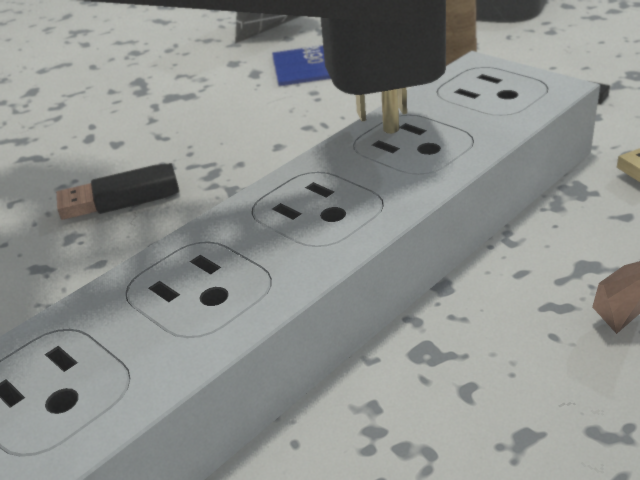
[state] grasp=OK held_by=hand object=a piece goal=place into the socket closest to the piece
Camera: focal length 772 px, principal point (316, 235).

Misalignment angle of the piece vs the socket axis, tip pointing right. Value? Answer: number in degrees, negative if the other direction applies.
0
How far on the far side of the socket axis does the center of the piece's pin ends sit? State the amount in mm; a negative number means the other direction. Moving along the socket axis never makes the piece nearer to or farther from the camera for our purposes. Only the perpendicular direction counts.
6.4
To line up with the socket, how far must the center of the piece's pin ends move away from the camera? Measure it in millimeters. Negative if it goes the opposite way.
-6.4
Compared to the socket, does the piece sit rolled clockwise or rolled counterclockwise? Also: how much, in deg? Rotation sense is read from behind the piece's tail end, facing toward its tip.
clockwise, 36°
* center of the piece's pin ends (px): (386, 121)
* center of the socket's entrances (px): (412, 142)
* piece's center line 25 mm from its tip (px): (382, 42)
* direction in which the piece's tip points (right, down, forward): [0.09, 0.80, 0.59]
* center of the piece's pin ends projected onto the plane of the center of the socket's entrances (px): (386, 133)
